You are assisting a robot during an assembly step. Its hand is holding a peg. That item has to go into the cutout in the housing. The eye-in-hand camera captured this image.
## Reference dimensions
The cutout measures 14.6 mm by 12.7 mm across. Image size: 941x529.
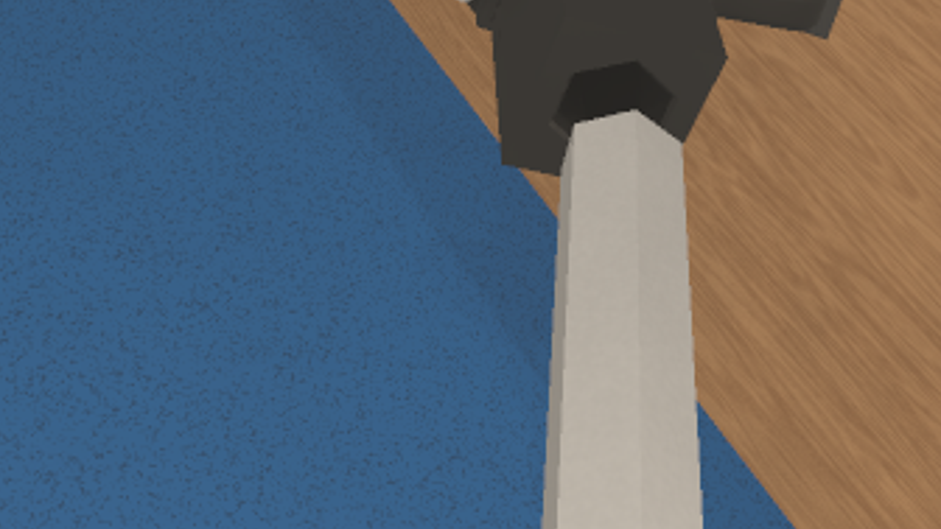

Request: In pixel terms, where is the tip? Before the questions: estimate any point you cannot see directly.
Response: (621, 154)
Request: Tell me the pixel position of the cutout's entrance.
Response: (613, 111)
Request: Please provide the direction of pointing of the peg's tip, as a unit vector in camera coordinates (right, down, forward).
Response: [-0.02, -0.59, 0.81]
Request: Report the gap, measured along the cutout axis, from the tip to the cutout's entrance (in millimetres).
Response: 8.0 mm
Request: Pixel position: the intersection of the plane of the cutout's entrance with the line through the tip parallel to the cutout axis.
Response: (612, 111)
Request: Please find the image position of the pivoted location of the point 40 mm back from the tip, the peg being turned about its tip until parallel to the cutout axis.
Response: (674, 435)
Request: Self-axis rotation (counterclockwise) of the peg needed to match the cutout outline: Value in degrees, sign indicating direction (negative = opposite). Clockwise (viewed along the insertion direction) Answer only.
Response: -8.3
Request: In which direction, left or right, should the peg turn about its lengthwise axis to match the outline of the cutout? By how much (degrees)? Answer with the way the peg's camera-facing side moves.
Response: right, 8.3°
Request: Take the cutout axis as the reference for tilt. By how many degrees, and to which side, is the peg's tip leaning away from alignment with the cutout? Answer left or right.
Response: 7.1 degrees, right
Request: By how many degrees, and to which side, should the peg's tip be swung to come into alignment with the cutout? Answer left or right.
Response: 7.1 degrees, left
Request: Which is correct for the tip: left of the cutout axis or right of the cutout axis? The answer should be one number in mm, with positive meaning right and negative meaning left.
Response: 0.0
